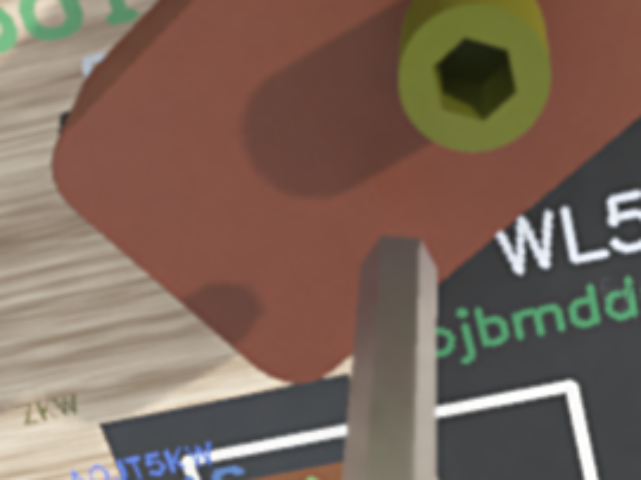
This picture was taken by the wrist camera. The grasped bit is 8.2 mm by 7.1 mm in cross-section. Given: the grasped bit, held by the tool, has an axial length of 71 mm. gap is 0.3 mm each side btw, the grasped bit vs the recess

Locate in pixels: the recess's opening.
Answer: [474, 80]
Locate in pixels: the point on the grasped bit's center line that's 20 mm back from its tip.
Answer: [394, 360]
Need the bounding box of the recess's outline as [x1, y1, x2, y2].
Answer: [432, 38, 515, 120]
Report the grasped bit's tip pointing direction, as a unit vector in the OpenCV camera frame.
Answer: [0.04, -0.62, 0.79]
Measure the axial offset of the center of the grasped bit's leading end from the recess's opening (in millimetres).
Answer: 1.3
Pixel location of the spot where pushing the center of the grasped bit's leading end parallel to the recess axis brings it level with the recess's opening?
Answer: [398, 258]
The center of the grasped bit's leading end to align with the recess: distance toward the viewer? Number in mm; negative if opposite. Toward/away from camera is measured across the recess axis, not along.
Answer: 20.0
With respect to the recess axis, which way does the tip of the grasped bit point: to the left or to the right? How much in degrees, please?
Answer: 0°
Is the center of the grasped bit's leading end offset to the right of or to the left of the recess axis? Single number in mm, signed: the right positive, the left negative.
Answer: -7.7
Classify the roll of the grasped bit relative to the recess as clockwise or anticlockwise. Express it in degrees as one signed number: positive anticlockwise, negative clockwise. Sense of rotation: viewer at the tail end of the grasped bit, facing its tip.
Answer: 13
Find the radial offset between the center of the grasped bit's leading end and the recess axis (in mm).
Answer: 21.5
